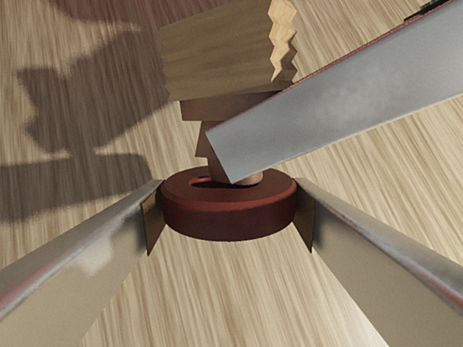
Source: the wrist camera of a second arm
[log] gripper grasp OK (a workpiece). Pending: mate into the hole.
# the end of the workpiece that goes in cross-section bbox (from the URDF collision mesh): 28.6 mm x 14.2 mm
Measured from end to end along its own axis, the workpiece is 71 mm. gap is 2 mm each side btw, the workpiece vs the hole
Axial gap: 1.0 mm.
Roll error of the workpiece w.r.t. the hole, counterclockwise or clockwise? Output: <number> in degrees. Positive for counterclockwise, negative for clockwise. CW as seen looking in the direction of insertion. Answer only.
-29

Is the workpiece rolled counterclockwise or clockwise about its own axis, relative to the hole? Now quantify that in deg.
29° clockwise

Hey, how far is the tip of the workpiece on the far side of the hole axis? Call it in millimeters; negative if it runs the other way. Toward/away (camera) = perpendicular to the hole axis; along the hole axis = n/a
1.0

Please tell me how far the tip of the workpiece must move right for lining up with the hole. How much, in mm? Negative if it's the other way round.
-5.5

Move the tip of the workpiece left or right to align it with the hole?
left

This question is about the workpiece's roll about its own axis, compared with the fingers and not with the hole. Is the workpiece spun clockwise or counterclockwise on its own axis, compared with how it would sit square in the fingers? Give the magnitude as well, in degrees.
29° clockwise
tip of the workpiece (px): [235, 178]
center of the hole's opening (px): [224, 181]
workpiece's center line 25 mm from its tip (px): [230, 127]
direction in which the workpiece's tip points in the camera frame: [0.09, 0.96, 0.28]
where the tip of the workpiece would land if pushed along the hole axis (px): [235, 180]
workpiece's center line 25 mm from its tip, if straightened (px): [234, 127]
